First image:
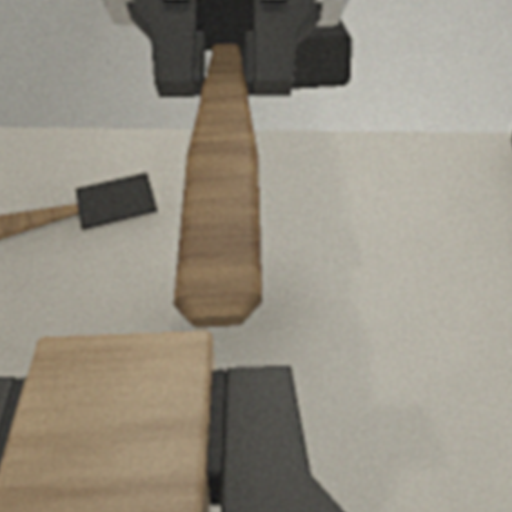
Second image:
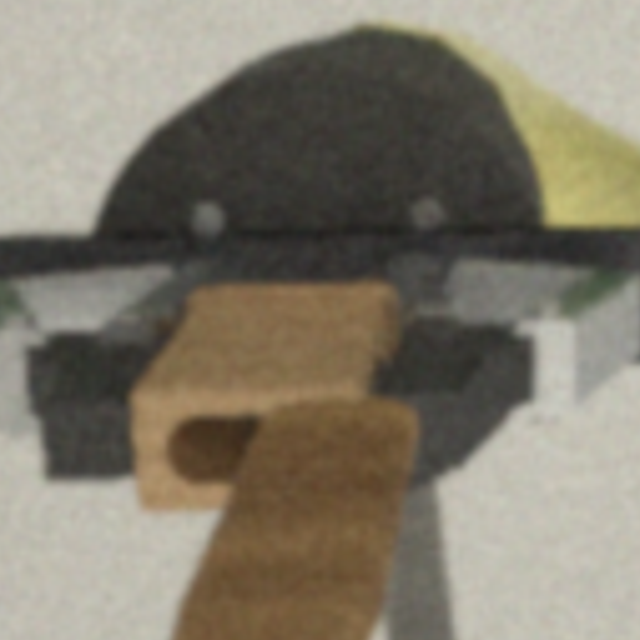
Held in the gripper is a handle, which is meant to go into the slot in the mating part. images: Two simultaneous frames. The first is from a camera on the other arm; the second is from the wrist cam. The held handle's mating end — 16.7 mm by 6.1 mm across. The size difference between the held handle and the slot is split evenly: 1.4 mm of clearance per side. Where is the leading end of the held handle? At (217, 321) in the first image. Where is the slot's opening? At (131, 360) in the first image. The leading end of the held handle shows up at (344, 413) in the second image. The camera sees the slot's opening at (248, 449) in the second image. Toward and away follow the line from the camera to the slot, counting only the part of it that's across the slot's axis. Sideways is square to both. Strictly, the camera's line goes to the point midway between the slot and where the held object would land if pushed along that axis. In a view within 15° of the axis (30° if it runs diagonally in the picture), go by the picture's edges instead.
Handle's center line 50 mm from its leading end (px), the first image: (223, 131)
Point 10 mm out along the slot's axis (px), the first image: (140, 305)
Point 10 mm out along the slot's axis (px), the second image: (233, 483)
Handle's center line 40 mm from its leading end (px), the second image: (283, 601)
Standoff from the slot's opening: 12.0 mm
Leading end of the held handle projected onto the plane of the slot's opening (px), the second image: (356, 377)
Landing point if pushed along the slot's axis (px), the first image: (214, 386)
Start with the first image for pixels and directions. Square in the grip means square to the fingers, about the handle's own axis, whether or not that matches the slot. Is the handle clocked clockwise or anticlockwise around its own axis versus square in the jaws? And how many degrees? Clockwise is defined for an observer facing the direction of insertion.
0°
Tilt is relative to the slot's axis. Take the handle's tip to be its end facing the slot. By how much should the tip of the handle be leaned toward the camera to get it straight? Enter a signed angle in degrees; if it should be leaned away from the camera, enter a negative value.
2°
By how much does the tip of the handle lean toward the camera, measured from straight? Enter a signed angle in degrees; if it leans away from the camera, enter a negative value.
-2°
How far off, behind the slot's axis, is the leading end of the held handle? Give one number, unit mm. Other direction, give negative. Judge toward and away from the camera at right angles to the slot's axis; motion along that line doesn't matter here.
6.8
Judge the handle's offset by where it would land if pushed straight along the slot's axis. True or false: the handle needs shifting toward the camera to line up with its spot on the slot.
True
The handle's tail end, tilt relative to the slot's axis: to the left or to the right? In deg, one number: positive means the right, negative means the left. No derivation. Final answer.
-1
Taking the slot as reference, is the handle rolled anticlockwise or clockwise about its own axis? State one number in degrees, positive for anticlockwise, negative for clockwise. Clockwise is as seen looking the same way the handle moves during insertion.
0
